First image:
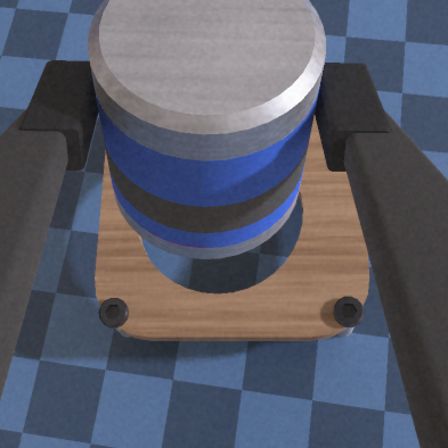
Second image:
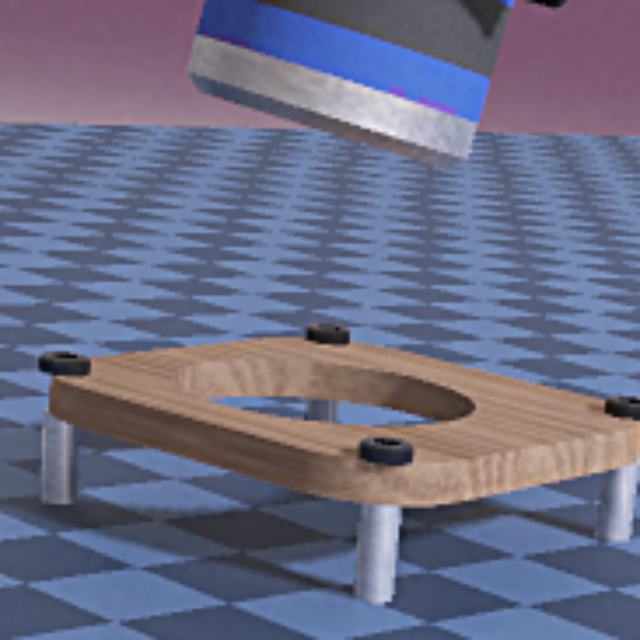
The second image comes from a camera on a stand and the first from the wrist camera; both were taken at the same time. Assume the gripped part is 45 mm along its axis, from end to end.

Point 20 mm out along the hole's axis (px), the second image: (337, 244)
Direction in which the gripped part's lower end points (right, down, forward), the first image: [-0.02, 0.59, 0.81]
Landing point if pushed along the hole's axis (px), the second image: (302, 394)
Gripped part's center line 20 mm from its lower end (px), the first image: (206, 121)
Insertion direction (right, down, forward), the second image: [-0.12, 0.93, 0.35]
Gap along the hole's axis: 35.1 mm
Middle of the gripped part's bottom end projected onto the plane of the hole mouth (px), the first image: (220, 230)
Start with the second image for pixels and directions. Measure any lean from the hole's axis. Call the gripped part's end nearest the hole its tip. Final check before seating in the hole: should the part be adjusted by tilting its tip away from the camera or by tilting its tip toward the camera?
It should be adjusted by tilting its tip 5° away from the camera.
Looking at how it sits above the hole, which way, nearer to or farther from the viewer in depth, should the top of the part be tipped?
Toward the viewer
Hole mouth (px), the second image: (325, 391)
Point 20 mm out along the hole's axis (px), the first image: (211, 181)
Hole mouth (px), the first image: (219, 210)
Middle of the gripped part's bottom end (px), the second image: (324, 130)
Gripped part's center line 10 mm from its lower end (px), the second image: (345, 55)
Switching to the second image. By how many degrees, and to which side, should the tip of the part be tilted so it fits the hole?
11° to the right
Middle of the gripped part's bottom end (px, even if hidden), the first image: (206, 179)
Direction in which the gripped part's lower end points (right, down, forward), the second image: [-0.29, 0.93, 0.24]
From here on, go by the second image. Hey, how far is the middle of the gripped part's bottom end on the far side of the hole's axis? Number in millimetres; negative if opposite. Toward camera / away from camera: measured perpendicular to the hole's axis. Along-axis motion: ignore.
-4.2
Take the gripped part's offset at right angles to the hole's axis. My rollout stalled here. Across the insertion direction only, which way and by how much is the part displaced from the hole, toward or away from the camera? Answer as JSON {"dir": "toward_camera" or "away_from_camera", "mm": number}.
{"dir": "toward_camera", "mm": 4.2}
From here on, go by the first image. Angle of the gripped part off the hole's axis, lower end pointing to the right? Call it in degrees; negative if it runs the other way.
-8
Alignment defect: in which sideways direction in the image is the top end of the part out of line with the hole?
Right
